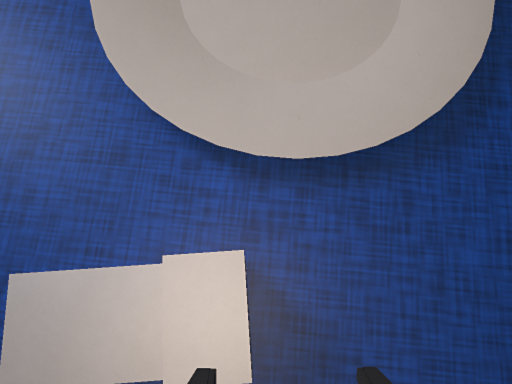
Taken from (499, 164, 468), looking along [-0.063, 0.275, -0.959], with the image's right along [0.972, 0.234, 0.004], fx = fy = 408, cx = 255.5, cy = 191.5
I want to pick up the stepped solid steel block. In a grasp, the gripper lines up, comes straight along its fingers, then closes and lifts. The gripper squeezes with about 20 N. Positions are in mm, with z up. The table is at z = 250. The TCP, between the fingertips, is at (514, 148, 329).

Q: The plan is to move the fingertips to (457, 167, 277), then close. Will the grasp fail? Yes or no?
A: Yes

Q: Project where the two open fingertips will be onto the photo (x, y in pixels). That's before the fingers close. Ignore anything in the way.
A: (119, 283) and (215, 282)

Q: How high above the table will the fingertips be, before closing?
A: 27 mm

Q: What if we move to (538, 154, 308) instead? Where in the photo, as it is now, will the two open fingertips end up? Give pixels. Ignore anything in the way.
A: (291, 365) and (412, 365)
